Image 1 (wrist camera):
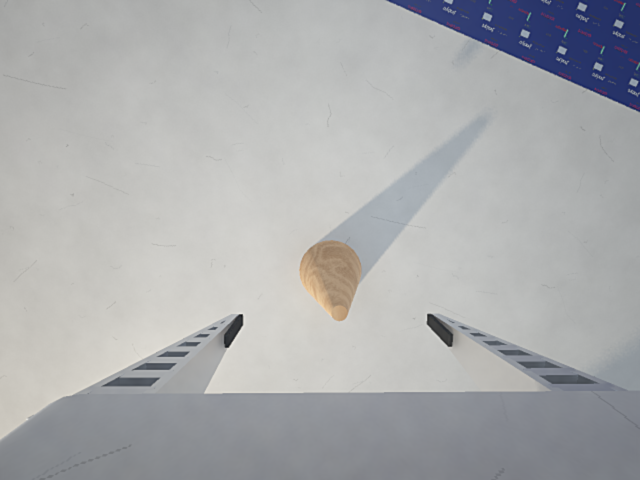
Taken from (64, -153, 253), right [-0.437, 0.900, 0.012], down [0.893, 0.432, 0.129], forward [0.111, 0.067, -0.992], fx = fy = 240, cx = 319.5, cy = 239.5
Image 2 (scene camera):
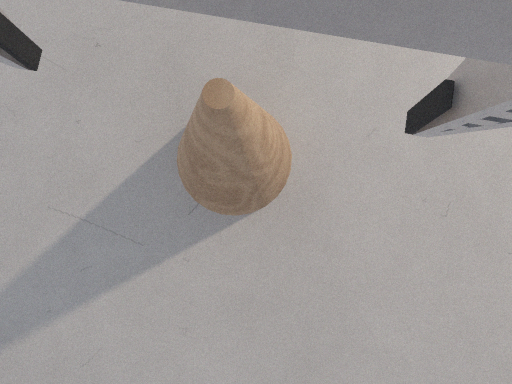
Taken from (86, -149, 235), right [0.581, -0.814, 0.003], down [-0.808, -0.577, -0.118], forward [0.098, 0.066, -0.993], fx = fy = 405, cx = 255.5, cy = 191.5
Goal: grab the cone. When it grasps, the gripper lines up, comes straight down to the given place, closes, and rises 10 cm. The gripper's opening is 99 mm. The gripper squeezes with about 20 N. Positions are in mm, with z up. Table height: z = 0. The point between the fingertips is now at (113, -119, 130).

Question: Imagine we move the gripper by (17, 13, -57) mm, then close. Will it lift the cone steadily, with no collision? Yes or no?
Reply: No

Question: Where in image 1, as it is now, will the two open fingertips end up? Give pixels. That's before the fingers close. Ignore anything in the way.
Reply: (272, 311) and (398, 311)

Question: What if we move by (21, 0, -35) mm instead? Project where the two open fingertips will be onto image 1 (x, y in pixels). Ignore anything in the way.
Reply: (247, 321) and (389, 321)

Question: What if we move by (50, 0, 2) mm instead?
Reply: (206, 397) and (384, 396)
